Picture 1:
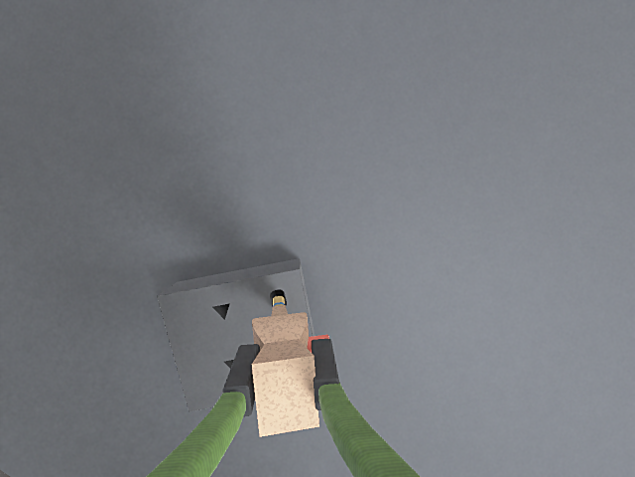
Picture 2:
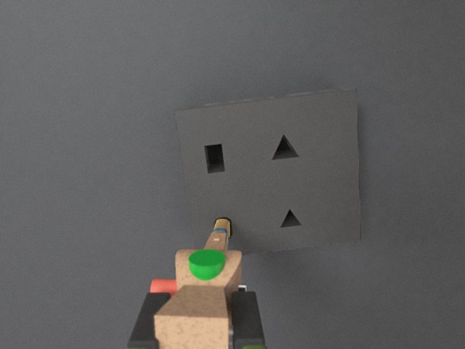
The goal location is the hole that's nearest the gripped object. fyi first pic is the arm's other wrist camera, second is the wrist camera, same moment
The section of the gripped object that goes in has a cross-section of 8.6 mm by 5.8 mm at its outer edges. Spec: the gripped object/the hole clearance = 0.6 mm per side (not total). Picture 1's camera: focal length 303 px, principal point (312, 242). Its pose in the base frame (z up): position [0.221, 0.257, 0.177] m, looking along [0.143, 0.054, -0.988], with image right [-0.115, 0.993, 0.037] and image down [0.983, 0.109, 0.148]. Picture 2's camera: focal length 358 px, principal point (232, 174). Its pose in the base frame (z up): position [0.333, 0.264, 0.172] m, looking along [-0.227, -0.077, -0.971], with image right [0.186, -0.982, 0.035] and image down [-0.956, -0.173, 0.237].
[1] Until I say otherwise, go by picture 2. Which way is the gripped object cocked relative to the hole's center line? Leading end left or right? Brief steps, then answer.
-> Leading end at (223, 226)
50 mm back along its center line: (207, 291)
If it were straight, that would be at (224, 290)
The difference has a component of 17.1 px left
At about 3.38 px/mm, that's 17.1 / 3.38 = 5.1 mm
Its rear end leans asin(5.1 / 50) = 6° that way, so its leading end points right
Answer: Right

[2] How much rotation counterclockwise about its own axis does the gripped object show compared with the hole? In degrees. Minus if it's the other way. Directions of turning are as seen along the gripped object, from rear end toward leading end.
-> -6

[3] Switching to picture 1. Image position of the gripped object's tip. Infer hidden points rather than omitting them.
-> (278, 302)

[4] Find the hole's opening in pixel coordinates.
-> (278, 299)

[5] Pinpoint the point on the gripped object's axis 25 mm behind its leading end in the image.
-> (280, 321)

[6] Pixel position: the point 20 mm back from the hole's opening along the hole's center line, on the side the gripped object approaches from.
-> (275, 314)

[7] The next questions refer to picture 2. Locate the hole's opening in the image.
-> (223, 228)

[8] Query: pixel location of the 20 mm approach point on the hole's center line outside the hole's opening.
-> (224, 248)

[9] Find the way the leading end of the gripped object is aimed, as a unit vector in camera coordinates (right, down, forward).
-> [0.07, -0.25, 0.97]

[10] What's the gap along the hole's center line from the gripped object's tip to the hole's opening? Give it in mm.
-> 1.1 mm

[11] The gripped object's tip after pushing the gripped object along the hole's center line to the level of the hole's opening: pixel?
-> (223, 225)

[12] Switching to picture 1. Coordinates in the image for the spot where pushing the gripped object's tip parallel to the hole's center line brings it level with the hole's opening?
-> (278, 302)

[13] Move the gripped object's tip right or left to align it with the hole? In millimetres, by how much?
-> Left, 0.6 mm
